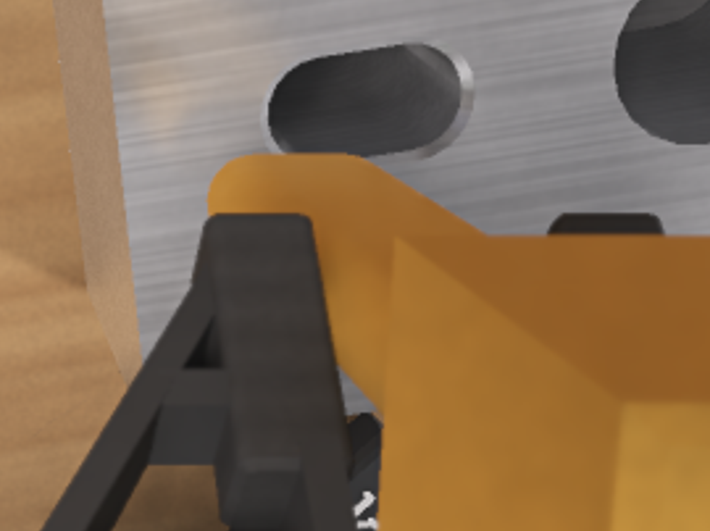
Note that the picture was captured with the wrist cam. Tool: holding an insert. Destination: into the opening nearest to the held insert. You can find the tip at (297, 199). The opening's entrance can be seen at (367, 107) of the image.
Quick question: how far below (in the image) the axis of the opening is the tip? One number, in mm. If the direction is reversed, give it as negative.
5.0
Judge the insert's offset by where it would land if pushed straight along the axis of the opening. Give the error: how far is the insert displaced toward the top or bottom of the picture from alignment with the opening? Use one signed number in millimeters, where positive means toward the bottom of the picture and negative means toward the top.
+5.0 mm
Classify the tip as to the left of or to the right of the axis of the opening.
Left
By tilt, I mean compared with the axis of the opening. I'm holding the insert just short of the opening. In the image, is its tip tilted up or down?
Down
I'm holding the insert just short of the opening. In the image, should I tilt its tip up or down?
Up
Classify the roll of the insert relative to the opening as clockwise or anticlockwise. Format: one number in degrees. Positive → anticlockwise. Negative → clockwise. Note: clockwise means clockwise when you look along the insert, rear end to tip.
-9
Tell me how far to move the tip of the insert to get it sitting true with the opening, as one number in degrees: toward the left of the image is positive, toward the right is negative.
3°
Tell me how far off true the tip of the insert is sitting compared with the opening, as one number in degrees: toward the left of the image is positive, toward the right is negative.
-3°
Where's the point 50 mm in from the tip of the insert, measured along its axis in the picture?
(524, 386)
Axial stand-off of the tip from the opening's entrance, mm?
8.0 mm
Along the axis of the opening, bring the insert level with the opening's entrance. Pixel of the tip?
(271, 168)
